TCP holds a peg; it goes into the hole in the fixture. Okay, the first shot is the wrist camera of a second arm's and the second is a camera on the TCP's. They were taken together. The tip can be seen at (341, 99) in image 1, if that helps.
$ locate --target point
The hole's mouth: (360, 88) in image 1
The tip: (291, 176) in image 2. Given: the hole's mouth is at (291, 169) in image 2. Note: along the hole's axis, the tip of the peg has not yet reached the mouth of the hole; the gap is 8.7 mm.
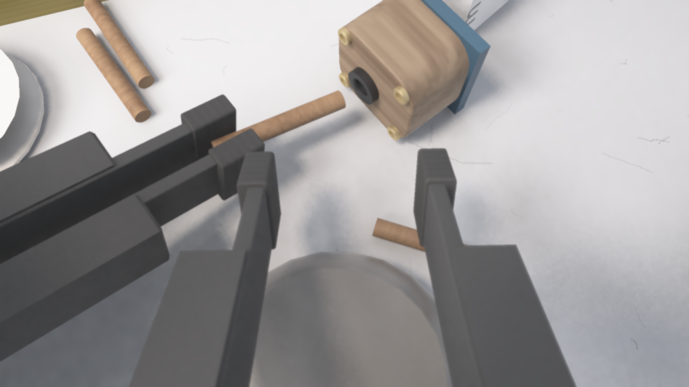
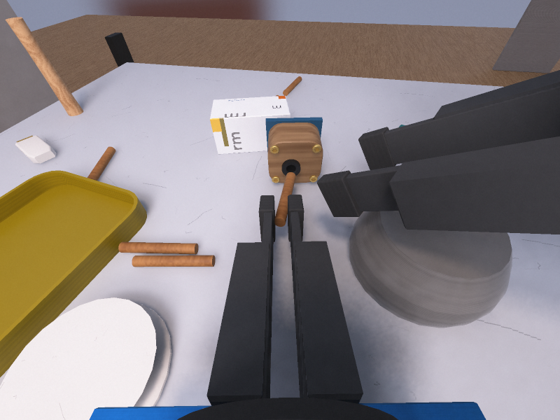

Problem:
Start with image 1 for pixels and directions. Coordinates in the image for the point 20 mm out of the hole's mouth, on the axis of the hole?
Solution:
(318, 117)

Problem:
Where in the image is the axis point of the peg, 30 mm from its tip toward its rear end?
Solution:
(267, 129)

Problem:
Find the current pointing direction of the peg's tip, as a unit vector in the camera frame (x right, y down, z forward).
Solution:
[0.88, -0.41, 0.26]

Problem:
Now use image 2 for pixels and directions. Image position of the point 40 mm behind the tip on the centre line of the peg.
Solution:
(282, 211)

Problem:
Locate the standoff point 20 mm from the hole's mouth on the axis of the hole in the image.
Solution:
(292, 187)

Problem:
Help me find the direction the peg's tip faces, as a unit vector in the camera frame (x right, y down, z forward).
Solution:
[0.17, -0.67, 0.72]

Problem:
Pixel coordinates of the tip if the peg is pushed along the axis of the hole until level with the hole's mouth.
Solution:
(290, 168)

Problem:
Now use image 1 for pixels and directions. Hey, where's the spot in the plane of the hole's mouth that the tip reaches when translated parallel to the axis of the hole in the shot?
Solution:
(359, 86)

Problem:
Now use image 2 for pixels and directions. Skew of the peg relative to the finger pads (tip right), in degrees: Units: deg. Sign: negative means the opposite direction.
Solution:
10

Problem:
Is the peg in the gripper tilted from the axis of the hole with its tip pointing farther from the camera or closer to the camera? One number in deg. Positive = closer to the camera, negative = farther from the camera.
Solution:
-7

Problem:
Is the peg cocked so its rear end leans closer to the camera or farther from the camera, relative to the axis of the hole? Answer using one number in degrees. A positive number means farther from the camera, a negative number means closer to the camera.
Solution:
-7

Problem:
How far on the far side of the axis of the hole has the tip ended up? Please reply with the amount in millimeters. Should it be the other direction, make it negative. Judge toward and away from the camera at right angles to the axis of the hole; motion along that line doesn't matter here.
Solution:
-0.8

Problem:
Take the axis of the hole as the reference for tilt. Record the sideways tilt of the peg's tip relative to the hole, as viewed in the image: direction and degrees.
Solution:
Right, 10°

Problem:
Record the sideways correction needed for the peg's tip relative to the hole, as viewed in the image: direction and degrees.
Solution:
Left, 10°
